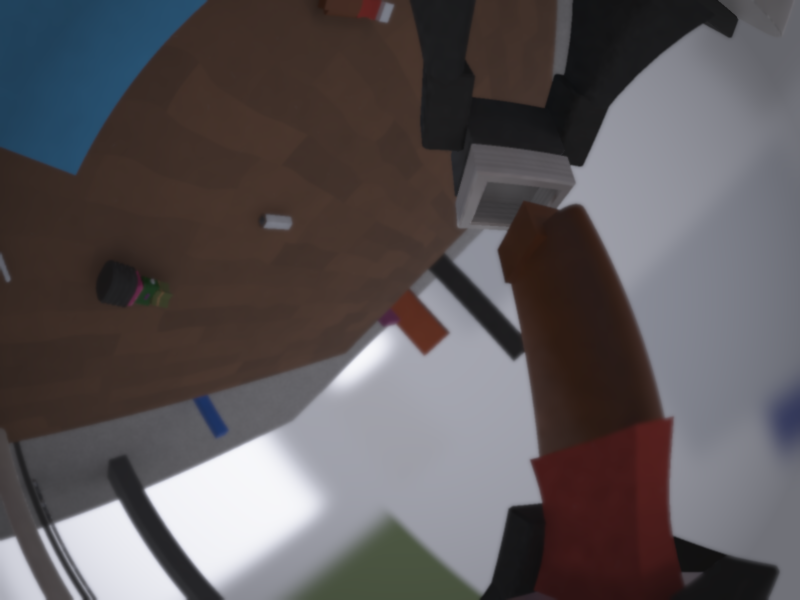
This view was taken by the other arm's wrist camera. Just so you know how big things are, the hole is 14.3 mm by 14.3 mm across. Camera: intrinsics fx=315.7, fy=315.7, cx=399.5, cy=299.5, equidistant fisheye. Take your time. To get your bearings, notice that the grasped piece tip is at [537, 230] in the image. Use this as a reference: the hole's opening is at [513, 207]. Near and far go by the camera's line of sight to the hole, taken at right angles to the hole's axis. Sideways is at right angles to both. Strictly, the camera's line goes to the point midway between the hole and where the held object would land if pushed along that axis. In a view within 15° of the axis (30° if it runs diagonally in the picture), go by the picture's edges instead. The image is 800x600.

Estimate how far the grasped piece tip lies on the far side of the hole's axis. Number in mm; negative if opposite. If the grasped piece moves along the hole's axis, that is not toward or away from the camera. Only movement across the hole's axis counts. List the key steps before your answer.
Tip at [537, 230], hole at [513, 207]
Gap along the axis ≈ 4.9 mm
Pushed straight in, it lands at [533, 209]
Its miss has a component of 5.2 px further from the camera
Scale that way ≈ 2.59 px/mm
Offset = 5.2 / 2.59 = 2.0 mm
=> 2.0
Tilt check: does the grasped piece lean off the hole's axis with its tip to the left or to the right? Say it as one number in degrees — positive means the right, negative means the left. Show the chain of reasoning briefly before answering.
Tip at [537, 230]
50 mm back along its center line: [600, 511]
If it were straight, that would be at [553, 498]
The difference has a component of 39.4 px to the right
At about 6.25 px/mm, that's 39.4 / 6.25 = 6.3 mm
Its back end leans asin(6.3 / 50) = 7° that way, so its tip points to the left
=> -7
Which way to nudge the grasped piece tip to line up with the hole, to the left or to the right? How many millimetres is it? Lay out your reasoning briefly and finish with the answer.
Tip at [537, 230], hole at [513, 207]
Gap along the axis ≈ 4.9 mm
Pushed straight in, it lands at [533, 209]
Its miss has a component of 19.7 px to the right
Scale that way ≈ 4.82 px/mm
Offset = 19.7 / 4.82 = 4.1 mm
=> Left, 4.1 mm
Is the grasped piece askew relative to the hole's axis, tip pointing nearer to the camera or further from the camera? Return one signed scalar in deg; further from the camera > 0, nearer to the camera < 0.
16
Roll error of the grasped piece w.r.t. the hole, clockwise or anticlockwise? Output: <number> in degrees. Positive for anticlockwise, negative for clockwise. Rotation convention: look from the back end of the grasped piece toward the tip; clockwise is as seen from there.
-8
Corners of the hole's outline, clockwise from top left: [487, 183], [559, 191], [532, 227], [471, 223]
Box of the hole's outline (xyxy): [471, 183, 559, 227]
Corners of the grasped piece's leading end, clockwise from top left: [523, 200], [577, 214], [548, 255], [498, 246]
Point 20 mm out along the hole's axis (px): [526, 304]
